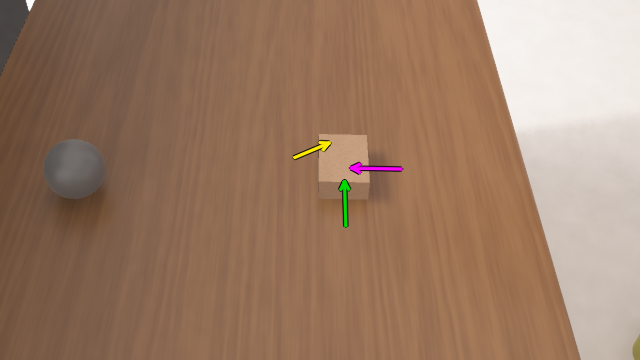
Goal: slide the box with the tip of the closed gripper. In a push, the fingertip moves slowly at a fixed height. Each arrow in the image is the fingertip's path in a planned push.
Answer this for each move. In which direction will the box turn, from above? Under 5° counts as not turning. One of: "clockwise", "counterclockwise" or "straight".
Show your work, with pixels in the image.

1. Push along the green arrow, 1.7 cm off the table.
Center of mass: [342, 166]
Path: [345, 225] to [344, 181]
Looking along the push, its line passes 0.1 cm right of the center of mass.
That leaves almost no lever to turn it.
Answer: straight
